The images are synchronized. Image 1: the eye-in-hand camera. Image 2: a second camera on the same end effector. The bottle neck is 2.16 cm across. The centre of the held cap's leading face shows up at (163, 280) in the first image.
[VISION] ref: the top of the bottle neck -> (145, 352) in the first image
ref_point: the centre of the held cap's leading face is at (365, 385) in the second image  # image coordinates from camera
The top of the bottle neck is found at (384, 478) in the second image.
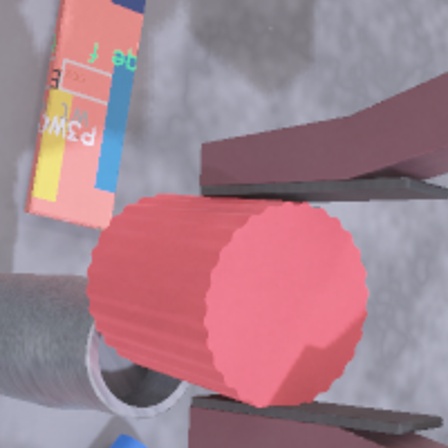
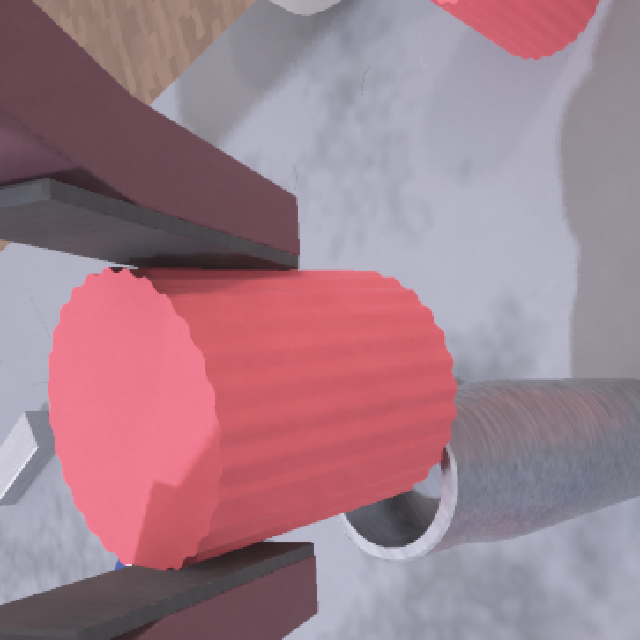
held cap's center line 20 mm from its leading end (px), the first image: (238, 295)
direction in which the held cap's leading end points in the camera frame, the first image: [-0.53, -0.08, 0.85]
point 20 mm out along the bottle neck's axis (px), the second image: (262, 498)
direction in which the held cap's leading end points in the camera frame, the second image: [0.61, -0.15, 0.78]
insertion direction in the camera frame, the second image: [0.59, -0.05, 0.81]
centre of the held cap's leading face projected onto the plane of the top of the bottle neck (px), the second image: (383, 385)
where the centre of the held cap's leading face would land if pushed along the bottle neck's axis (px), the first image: (151, 280)
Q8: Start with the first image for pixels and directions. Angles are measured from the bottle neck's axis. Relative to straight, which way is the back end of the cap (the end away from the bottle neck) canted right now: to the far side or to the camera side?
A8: Camera side
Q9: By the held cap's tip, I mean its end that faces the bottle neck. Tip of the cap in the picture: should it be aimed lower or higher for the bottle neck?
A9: lower
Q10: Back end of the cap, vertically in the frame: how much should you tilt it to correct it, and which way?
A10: 6°, up
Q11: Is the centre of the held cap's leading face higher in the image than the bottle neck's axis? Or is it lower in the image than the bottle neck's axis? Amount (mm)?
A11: higher, 11.6 mm
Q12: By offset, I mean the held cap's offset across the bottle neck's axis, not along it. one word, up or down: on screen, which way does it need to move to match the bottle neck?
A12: down
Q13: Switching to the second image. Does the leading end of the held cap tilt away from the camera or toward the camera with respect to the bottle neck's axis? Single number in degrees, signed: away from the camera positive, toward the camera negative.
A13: -2
